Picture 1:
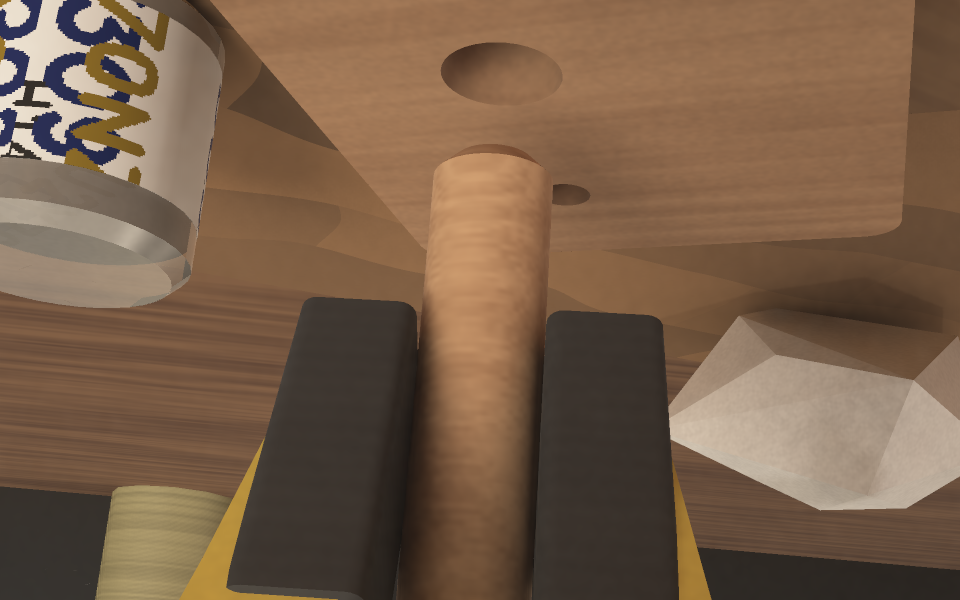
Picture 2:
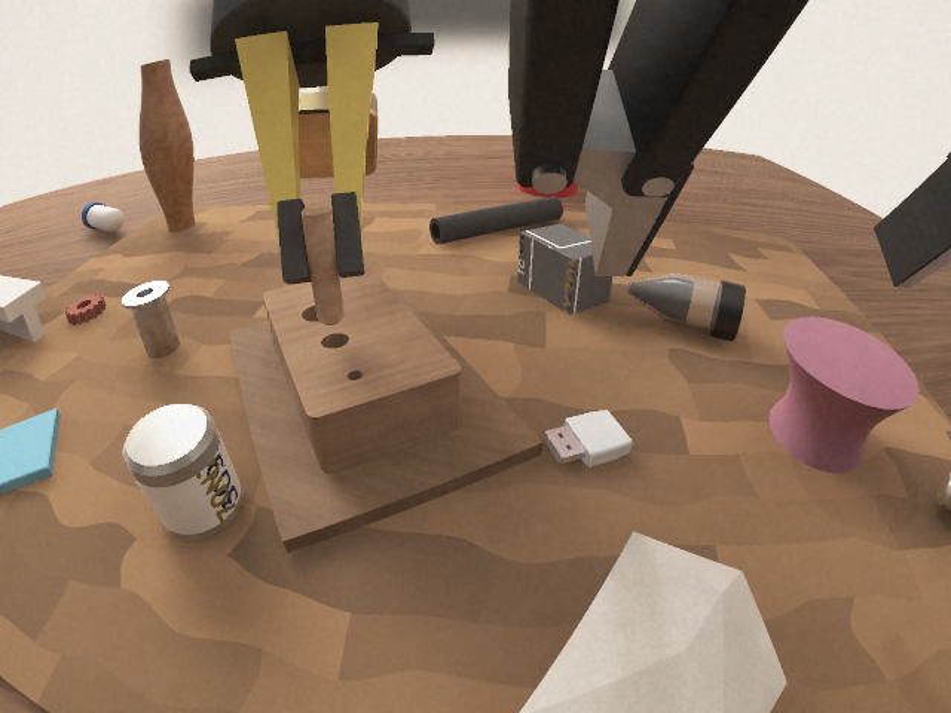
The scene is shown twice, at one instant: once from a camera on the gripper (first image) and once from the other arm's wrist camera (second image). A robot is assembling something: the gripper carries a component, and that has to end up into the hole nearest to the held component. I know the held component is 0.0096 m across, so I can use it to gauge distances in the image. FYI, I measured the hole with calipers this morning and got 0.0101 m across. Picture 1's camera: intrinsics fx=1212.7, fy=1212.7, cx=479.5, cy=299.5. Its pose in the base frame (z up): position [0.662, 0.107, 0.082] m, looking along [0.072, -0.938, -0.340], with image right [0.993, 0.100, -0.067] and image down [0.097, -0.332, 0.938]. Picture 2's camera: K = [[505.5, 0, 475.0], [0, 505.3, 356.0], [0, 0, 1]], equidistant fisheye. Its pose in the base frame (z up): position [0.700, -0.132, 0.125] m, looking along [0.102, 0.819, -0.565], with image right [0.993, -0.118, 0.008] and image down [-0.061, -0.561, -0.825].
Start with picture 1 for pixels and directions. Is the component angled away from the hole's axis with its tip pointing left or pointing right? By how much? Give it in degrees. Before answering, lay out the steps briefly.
Tip at x=494, y=162
30 mm back along its center line: x=468, y=537
If it were straight, that would be at x=468, y=537
The difference has a component of 0.0 px left
At about 13.9 px/mm, that's 0.0 / 13.9 = 0.0 mm
Its back end leans asin(0.0 / 30) = 0° that way
Answer: 0°

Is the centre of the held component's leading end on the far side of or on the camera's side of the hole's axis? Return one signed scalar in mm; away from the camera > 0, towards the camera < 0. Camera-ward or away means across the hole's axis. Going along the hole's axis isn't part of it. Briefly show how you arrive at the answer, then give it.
Picture 1: tip at x=494, y=162, hole at x=501, y=75
Picture 2: tip at x=331, y=320, hole at x=335, y=340
Let g be the gap along the axis, d the offset away from picture 1's camera, and s the offset to the right in picture 1
s ≈ -0.1 mm
In picture 1 it looks 6.9 mm out along the axis: 0.86 g + 0.51 d = 6.9
In picture 2 it looks 7.0 mm out along the axis: 0.85 g - 0.52 d - 0.06 s = 7.0
Solving: g = 8.1 mm, d = -0.2 mm
Answer: -0.2
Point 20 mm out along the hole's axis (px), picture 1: x=485, y=302
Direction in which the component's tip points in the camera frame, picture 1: [0.07, -0.94, 0.34]
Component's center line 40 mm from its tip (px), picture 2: x=316, y=210
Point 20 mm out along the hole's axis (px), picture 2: x=327, y=290
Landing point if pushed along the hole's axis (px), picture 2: x=334, y=340
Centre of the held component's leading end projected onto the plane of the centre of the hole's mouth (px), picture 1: x=500, y=74
